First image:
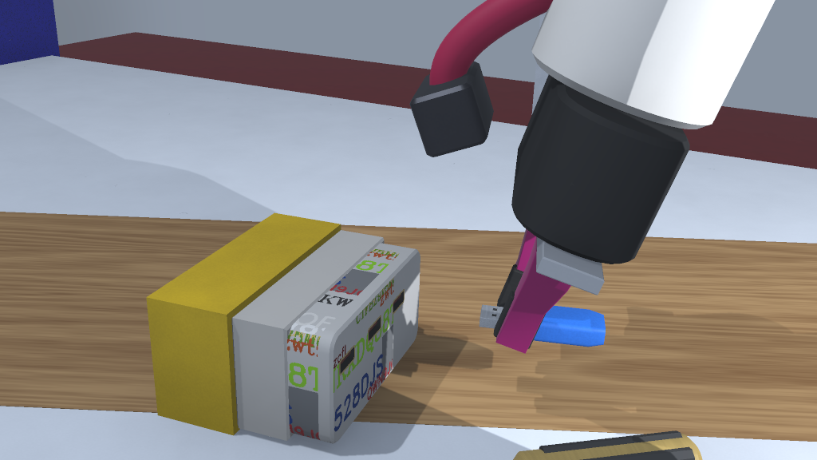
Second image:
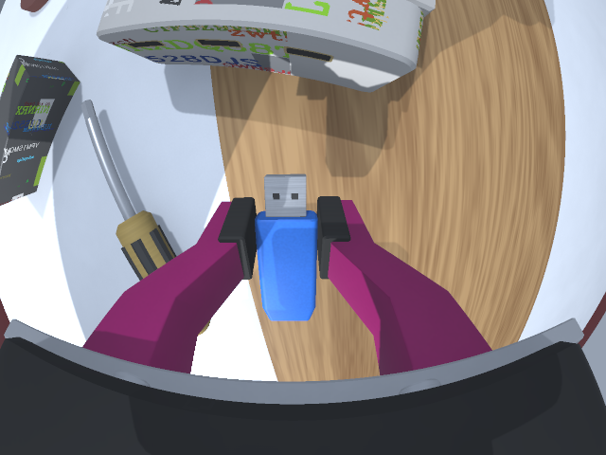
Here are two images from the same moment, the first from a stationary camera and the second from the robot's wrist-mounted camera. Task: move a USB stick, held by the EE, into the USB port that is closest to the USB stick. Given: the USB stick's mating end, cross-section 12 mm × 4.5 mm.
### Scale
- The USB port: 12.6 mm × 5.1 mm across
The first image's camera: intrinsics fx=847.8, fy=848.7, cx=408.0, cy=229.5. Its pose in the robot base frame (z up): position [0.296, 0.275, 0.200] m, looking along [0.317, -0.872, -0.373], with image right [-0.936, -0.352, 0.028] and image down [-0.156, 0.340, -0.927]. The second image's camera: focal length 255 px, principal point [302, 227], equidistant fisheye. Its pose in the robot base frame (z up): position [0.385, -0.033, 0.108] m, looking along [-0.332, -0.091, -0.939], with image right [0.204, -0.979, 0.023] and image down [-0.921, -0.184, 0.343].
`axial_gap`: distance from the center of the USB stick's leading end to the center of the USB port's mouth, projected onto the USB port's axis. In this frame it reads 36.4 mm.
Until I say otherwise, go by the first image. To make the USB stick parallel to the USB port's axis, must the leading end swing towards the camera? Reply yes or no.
No

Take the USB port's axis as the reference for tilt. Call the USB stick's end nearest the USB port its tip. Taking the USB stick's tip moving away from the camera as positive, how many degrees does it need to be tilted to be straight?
11°

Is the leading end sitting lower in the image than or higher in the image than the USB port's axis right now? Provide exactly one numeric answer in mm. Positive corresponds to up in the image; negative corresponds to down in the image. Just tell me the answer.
1

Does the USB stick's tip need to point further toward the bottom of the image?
No

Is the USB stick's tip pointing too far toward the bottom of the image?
Yes
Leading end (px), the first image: [480, 315]
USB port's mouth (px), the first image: [398, 301]
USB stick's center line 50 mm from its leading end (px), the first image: [602, 329]
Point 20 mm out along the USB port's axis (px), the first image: [442, 310]
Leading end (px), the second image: [285, 175]
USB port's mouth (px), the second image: [308, 54]
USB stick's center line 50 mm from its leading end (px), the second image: [289, 313]
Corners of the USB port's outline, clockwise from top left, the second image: [286, 47], [331, 56], [329, 61], [286, 52]
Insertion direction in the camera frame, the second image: [0.20, -0.92, -0.33]
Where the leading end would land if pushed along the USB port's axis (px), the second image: [311, 54]
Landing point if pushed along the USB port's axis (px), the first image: [399, 299]
